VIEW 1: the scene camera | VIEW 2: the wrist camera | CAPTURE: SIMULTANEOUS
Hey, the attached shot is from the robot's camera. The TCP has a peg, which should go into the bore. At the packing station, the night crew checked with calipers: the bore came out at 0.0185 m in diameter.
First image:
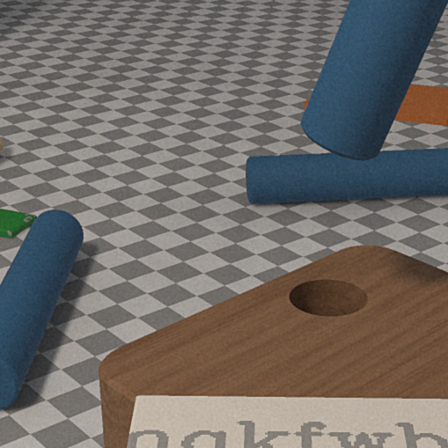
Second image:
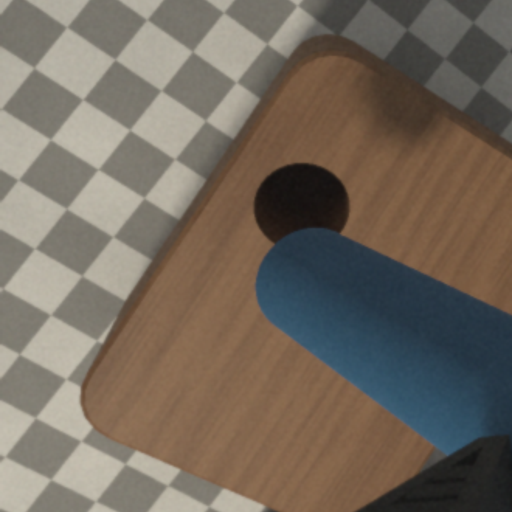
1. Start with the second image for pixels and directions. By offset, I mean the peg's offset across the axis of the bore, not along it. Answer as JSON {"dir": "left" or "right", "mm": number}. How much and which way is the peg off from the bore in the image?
{"dir": "right", "mm": 1}

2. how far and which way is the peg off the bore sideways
1 mm right

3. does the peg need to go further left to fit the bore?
yes

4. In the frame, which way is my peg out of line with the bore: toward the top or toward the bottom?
bottom

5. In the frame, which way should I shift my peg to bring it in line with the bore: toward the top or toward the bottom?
top

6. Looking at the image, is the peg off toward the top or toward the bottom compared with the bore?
It's off toward the bottom of the image.

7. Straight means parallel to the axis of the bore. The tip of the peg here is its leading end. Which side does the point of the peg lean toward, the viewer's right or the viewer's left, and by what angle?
The viewer's left, 20°

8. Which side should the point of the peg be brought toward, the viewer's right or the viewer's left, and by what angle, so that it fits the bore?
The viewer's right, 20°

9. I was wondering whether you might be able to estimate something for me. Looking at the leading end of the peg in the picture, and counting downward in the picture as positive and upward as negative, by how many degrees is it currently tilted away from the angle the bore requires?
+2°

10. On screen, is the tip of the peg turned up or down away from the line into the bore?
down

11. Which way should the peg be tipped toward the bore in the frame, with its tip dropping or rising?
rising
